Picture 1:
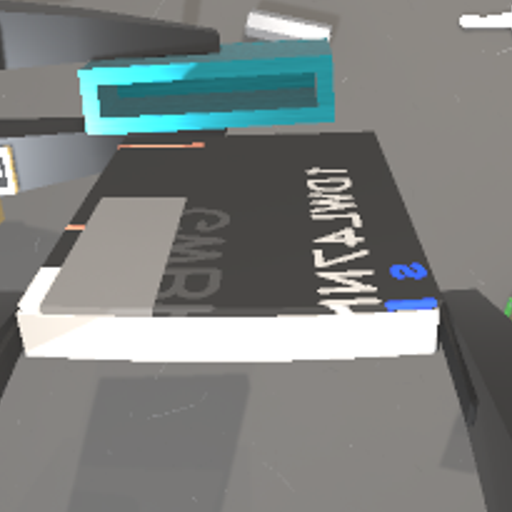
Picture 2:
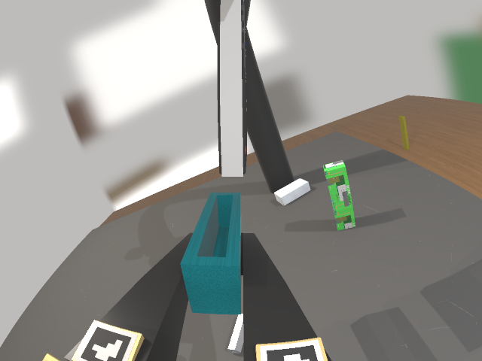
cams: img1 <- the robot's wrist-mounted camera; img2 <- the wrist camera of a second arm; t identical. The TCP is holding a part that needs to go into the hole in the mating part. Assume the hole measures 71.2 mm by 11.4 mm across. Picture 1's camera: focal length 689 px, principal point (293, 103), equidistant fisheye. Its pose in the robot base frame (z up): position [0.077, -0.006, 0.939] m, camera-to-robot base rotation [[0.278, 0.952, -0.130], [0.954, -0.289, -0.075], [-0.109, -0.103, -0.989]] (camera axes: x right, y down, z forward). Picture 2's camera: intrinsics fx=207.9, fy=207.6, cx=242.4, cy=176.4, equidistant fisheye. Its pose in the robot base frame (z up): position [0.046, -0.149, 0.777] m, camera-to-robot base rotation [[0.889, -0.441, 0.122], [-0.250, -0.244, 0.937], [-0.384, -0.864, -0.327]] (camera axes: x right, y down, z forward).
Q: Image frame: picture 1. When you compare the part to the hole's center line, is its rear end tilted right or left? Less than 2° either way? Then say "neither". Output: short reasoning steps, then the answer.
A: Leading end at (249, 150)
50 mm back along its center line: (239, 228)
If it were straight, that would be at (236, 229)
The difference has a component of 2.7 px right
At about 4.64 px/mm, that's 2.7 / 4.64 = 0.6 mm
Its rear end leans asin(0.6 / 50) = 1° that way, so its leading end points left
=> neither
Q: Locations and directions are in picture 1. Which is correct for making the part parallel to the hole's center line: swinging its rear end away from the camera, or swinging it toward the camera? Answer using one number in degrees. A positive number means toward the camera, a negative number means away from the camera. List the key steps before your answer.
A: If it were straight, the part would be seen about 20° from end-on
It's seen about 20° from end-on
Its rear end leans 20 - 20 = 0°
=> 0
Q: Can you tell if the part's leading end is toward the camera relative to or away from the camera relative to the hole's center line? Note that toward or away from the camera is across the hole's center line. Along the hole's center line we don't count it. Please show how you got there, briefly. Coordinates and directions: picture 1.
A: Picture 1: leading end at (249, 150), hole at (205, 96)
Picture 2: leading end at (237, 161), hole at (219, 217)
Let g be the gap along the axis, d the offset away from picture 1's camera, and s the offset to the right in picture 1
s ≈ 17.3 mm
In picture 1 it looks 9.1 mm out along the axis: 0.29 g + 0.95 d - 0.13 s = 9.1
In picture 2 it looks 30.5 mm out along the axis: 0.9 g - 0.2 d + 0.38 s = 30.5
Solving: g = 27.4 mm, d = 3.6 mm
=> away
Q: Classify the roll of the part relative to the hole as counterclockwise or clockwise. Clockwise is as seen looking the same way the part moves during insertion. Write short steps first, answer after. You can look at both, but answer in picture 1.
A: Across its leading end, its midline runs from (129, 153) to (371, 147)
Matched to the hole, that would run from (129, 157) to (371, 143)
So it's rolled about 2° clockwise
=> clockwise
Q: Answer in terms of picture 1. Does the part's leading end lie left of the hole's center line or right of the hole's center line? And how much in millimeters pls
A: right, 17.3 mm
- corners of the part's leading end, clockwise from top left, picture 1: (127, 139), (371, 133), (371, 161), (130, 167)
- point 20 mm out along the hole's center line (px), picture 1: (197, 113)
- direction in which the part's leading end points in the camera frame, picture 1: [-0.02, -0.27, 0.96]
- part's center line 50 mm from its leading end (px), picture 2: (236, 73)
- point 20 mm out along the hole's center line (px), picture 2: (218, 181)
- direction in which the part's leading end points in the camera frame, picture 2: [0.01, 0.97, 0.24]
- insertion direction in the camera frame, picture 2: [0.01, 0.97, 0.25]
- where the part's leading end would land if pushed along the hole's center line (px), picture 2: (238, 206)
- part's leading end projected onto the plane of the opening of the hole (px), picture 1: (254, 122)
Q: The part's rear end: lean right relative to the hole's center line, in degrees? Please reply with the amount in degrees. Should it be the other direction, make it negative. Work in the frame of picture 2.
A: 0
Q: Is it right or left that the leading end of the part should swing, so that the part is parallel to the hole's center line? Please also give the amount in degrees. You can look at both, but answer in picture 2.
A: 0°
